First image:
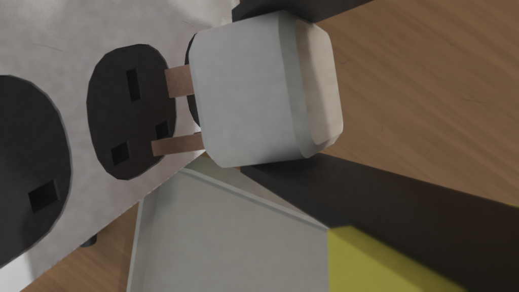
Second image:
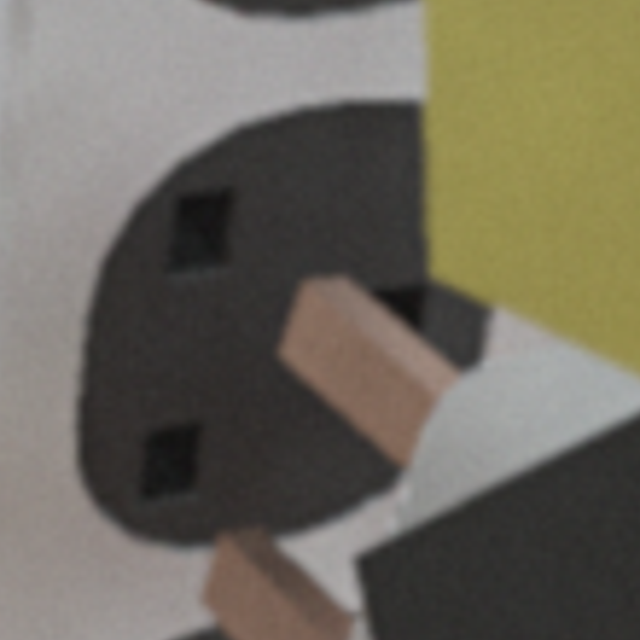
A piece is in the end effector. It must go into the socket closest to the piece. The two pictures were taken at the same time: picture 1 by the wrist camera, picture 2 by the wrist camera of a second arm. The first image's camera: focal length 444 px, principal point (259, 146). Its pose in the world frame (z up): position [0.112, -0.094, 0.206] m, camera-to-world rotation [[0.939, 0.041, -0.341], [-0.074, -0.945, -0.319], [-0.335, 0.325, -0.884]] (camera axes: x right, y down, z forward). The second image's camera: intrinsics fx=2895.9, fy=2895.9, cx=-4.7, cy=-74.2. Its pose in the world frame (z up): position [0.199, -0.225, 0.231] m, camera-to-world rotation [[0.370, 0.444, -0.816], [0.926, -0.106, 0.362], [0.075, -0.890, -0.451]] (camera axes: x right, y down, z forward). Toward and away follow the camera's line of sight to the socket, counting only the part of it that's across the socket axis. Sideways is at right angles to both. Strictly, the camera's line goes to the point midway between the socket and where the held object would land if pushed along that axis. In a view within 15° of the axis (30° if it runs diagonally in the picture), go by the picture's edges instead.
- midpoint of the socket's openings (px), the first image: (138, 110)
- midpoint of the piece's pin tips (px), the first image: (174, 110)
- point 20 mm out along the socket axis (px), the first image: (199, 111)
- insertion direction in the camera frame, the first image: [-0.94, -0.04, 0.34]
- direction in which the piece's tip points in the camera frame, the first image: [-0.92, 0.12, 0.38]
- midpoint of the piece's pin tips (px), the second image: (360, 426)
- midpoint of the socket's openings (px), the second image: (294, 333)
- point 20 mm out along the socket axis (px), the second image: (417, 483)
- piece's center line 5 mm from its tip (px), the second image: (401, 463)
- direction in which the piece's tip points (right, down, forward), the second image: [-0.52, -0.43, 0.74]
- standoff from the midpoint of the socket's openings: 11 mm
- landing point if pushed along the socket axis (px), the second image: (294, 344)
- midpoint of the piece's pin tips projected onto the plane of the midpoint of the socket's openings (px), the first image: (140, 109)
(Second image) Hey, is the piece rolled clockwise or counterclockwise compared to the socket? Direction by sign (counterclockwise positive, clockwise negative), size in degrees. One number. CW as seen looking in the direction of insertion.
-12
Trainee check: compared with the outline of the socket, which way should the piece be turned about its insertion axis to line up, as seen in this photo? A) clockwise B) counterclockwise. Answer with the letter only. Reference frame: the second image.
B
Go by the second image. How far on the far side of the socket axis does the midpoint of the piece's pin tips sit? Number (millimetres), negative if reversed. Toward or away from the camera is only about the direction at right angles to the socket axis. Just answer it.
1
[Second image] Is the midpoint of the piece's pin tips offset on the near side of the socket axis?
no
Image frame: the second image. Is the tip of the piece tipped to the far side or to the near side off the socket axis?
near side
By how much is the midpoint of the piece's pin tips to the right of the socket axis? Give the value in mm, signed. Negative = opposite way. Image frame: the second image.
-1
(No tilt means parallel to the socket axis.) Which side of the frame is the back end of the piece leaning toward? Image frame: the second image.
Right
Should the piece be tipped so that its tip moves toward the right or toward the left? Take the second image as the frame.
Its tip should move toward the right.
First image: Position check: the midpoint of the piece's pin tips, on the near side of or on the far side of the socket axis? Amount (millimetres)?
far side, 1 mm
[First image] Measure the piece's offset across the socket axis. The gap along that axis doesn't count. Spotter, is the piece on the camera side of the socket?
No
